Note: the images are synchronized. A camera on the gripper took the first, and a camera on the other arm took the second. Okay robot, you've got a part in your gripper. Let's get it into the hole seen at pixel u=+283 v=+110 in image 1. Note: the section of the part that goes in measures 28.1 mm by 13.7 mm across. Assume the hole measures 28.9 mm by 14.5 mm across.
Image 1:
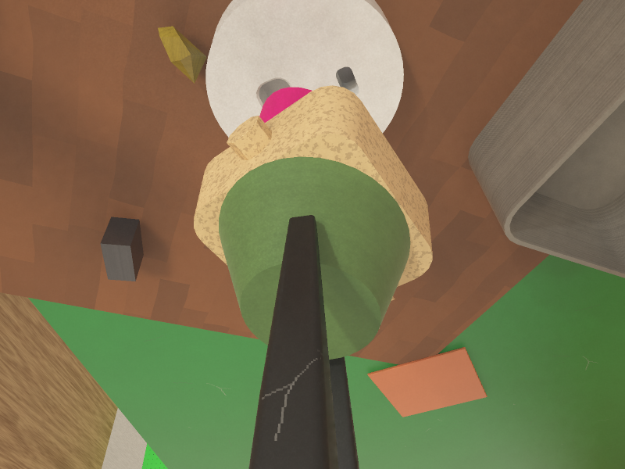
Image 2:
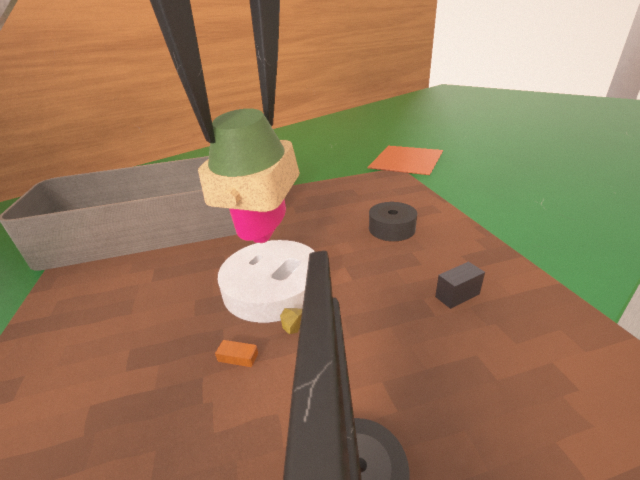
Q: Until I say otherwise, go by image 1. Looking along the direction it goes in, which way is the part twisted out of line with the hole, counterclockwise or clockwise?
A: It's twisted 11.7° counterclockwise out of line.
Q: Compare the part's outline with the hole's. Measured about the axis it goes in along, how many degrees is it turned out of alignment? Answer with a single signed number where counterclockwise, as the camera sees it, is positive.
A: +11.7 degrees
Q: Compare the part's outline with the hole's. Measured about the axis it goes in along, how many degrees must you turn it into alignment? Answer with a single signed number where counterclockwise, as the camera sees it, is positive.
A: -11.7 degrees
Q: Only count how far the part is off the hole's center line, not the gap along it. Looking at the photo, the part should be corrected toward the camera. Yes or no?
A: No
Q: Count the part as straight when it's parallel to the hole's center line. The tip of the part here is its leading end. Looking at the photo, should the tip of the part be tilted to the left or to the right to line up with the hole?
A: To the left.
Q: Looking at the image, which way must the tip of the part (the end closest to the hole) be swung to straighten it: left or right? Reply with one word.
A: left
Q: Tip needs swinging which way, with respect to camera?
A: Toward the camera.
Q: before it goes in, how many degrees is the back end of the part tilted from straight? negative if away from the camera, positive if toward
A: +6.0°
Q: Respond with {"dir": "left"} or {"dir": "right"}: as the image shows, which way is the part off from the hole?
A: {"dir": "right"}
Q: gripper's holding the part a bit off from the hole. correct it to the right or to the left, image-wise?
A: to the left
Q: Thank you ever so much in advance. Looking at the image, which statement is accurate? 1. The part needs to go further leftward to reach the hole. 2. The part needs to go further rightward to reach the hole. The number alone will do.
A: 1
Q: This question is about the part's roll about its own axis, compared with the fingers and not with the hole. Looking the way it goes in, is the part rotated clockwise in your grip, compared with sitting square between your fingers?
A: No
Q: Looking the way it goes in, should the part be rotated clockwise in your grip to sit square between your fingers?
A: Yes
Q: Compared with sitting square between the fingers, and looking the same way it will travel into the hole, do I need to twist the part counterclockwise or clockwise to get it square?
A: clockwise
